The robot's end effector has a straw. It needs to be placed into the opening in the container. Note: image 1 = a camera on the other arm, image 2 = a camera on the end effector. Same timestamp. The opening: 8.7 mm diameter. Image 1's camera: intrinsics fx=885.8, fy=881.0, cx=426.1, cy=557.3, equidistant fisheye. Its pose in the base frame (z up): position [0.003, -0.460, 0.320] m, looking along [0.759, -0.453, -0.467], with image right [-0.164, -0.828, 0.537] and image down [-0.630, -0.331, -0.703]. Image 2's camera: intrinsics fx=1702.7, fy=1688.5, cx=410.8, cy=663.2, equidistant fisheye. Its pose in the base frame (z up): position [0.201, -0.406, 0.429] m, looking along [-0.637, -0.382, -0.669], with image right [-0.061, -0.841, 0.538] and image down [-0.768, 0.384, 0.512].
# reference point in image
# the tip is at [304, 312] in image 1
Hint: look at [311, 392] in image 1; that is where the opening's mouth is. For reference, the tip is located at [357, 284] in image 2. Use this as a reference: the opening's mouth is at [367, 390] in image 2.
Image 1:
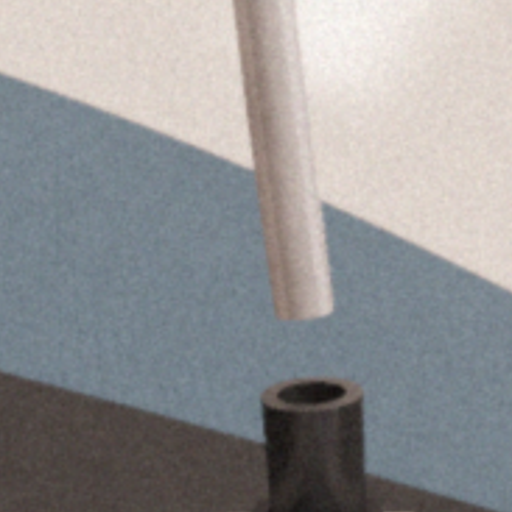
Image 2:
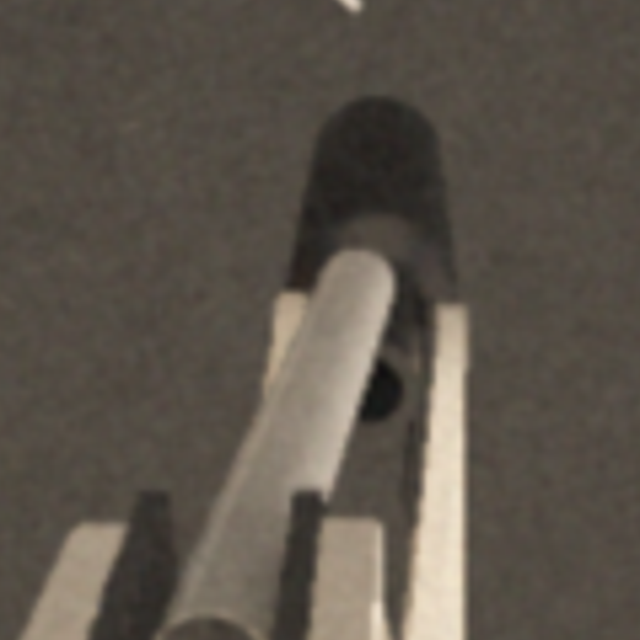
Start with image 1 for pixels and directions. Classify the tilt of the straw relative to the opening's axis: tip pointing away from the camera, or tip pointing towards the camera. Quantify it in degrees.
towards, 1°
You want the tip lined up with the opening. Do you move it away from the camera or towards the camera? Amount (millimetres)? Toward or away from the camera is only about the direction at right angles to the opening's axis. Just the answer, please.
towards, 15 mm
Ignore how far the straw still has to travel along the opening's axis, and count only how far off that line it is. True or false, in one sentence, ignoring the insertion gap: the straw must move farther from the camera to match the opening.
False, it must not move farther from the camera.
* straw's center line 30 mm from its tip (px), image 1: [275, 96]
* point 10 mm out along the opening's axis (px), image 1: [307, 314]
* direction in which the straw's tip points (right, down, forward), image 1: [0.09, 0.86, 0.49]
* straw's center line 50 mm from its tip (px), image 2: [291, 452]
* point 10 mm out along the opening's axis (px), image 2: [366, 422]
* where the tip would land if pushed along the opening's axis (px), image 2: [358, 267]
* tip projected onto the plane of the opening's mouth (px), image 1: [306, 356]
